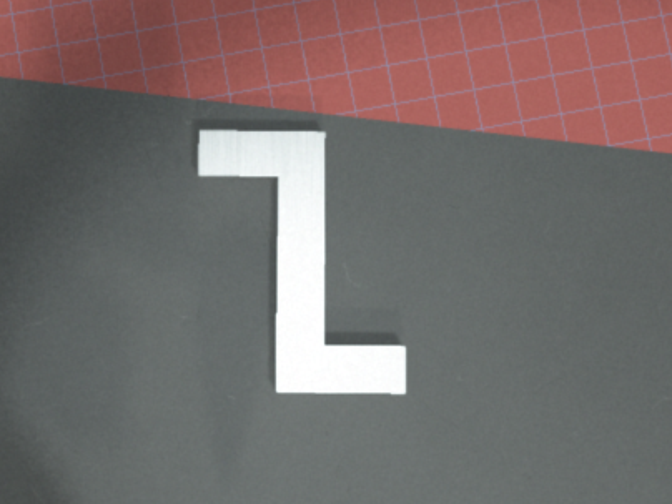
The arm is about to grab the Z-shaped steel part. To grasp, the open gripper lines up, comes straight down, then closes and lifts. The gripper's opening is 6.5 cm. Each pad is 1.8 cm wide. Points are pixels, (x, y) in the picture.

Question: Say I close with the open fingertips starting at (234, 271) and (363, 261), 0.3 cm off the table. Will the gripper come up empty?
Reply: No.
